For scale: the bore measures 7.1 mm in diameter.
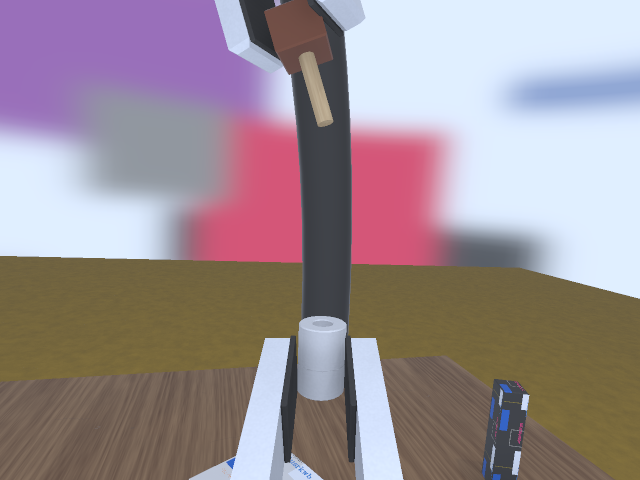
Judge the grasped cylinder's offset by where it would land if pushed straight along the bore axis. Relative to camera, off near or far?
Near
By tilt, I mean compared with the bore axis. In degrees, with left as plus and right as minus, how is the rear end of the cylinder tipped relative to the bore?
+18°
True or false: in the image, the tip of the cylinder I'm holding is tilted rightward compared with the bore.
True
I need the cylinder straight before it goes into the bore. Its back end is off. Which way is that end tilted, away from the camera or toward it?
Away from the camera.
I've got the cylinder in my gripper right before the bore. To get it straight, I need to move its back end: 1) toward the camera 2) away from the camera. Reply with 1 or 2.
1
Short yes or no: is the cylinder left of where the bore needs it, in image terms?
Yes
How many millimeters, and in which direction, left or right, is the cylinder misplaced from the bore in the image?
1.5 mm, left
